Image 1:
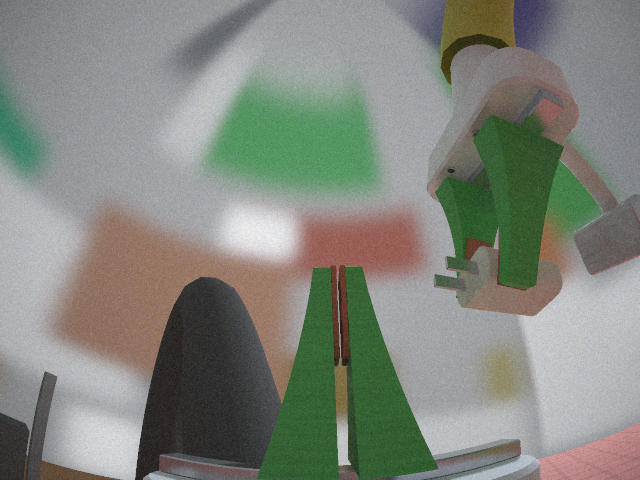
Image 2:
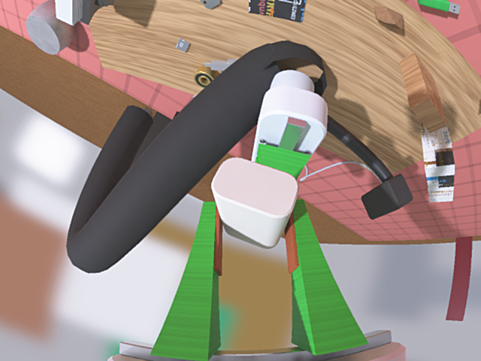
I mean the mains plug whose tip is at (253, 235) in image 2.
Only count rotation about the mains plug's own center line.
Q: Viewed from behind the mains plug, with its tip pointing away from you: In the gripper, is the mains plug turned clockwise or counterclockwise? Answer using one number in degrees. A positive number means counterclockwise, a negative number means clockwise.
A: -23.7
